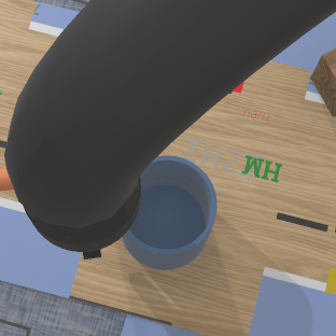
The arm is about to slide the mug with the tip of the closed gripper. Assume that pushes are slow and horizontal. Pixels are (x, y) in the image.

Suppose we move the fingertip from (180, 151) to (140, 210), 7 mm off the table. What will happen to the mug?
It slides, and turns counterclockwise by about 30° (seen from above).
